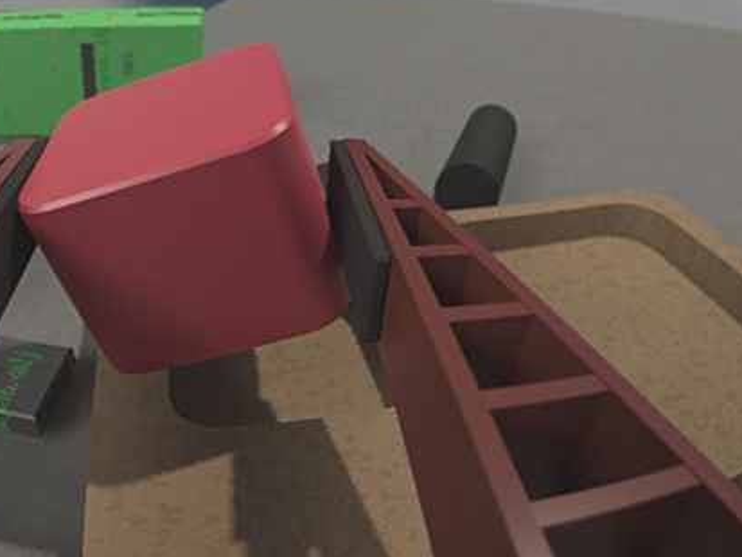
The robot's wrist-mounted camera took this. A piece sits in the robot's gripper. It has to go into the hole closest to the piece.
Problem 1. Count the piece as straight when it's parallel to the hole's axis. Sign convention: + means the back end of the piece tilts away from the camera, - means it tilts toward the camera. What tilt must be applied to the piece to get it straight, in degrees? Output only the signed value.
+4
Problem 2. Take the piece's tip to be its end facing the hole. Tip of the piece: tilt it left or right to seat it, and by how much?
Left by 19°
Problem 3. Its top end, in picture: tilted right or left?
left
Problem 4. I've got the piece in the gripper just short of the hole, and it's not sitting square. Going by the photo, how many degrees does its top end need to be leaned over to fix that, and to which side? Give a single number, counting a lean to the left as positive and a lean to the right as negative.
-19°
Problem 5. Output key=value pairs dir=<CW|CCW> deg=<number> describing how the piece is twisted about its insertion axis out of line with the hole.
dir=CW deg=6
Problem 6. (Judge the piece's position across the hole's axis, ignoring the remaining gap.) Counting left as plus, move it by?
-11 mm
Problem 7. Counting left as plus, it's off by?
11 mm
